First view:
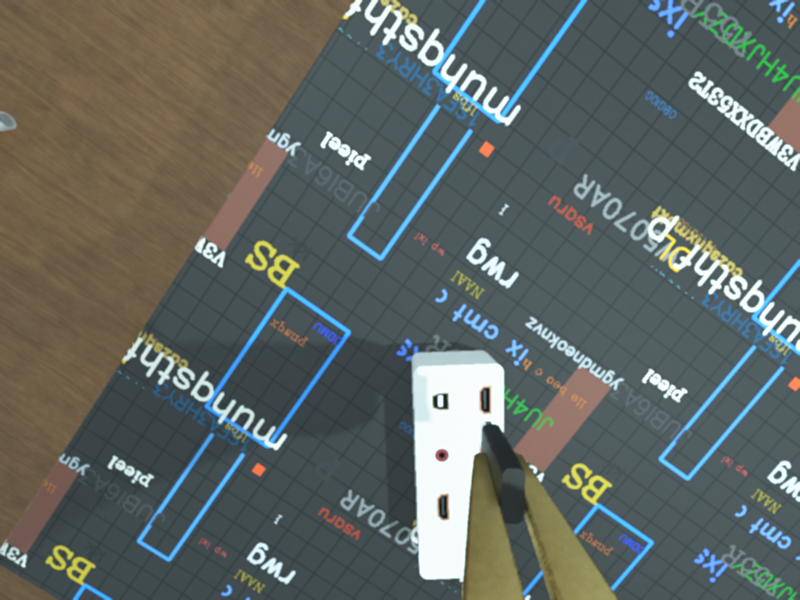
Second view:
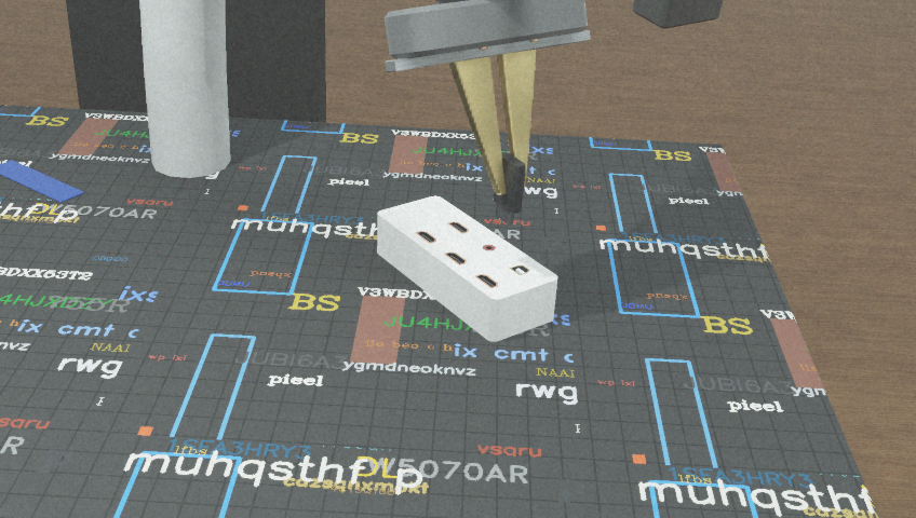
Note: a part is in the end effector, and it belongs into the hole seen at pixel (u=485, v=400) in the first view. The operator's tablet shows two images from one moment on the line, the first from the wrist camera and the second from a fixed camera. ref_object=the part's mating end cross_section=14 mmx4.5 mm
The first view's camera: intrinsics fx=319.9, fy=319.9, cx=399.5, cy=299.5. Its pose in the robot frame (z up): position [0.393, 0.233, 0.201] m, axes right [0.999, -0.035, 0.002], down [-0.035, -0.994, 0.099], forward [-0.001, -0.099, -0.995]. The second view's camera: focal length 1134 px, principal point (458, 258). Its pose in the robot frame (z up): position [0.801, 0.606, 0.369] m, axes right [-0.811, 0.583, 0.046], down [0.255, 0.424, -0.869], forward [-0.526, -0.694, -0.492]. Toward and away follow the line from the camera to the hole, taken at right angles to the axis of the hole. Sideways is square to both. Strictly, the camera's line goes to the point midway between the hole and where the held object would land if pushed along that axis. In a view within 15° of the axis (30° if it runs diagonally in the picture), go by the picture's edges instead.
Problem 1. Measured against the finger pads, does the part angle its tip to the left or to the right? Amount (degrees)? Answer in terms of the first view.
Right, 1°
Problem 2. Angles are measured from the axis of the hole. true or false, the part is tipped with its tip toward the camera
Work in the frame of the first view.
false
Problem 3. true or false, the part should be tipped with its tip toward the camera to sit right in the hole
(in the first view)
true
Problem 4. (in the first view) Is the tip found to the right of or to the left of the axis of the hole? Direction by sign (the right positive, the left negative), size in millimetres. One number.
-8.9
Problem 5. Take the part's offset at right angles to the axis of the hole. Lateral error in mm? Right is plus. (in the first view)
-8.9 mm
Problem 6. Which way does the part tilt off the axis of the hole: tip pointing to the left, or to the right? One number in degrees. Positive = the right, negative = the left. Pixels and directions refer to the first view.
1
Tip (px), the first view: (485, 435)
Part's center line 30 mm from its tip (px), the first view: (505, 479)
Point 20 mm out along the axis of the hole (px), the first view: (496, 416)
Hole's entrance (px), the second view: (487, 280)
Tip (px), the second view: (505, 220)
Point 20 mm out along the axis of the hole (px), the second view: (489, 251)
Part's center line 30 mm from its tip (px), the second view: (510, 173)
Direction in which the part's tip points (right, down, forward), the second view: [-0.08, 0.87, 0.48]
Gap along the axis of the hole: 37.7 mm
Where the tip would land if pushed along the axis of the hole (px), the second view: (501, 276)
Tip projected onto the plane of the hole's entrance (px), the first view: (467, 400)
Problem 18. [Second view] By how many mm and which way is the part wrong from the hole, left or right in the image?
7.9 mm right
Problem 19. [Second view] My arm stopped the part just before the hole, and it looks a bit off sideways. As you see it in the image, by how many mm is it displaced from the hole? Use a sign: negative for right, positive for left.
-7.9 mm
